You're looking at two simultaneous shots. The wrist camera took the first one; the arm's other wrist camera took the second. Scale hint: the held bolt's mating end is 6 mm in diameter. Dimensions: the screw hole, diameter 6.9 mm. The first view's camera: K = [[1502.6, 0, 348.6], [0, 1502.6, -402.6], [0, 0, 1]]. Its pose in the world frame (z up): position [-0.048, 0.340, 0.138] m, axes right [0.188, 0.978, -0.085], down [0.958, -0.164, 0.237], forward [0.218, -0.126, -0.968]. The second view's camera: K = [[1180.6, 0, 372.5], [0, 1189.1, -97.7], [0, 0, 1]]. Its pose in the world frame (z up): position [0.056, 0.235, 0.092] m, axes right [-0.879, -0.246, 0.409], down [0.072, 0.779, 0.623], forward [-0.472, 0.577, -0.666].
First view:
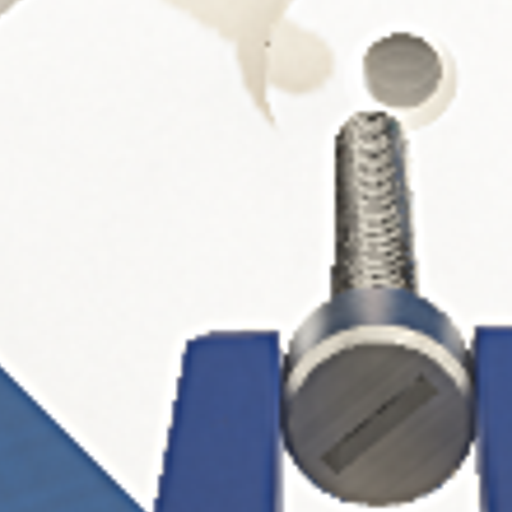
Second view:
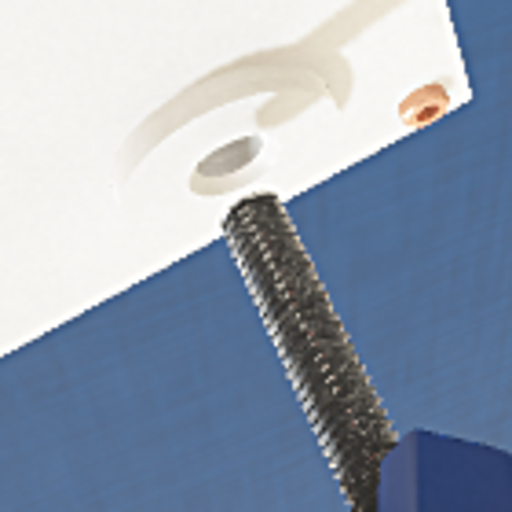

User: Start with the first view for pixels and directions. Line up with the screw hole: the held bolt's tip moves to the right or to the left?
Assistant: right
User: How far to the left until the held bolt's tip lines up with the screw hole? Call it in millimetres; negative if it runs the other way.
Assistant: -2.6
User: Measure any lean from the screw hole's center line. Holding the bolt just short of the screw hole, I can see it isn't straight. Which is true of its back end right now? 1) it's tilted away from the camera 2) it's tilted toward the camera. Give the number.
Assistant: 2
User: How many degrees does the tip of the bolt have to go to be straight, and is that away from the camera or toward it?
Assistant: 2°, toward the camera
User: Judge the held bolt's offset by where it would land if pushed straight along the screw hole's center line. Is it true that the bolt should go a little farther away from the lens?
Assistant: No
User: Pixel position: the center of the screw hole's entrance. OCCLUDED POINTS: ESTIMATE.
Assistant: (401, 78)
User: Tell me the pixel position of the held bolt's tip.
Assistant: (371, 143)
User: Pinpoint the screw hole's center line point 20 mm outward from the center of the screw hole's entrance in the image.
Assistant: (410, 219)
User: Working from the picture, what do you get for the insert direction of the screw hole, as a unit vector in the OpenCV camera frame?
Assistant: [0.00, -0.17, 0.99]
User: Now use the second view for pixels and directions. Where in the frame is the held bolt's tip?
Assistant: (248, 208)
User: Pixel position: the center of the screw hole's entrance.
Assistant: (235, 166)
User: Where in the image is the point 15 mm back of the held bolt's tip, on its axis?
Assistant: (321, 361)
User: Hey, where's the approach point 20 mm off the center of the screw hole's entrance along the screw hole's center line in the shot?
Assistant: (320, 360)
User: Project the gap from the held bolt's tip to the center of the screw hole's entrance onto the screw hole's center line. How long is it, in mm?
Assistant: 6.1 mm
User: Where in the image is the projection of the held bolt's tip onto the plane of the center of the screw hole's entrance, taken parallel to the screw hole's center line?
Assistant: (223, 152)
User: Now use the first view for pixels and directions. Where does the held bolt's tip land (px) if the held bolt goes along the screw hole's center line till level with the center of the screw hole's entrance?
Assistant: (371, 104)
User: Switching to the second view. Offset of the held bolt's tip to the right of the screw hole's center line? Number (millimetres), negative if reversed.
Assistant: -0.4
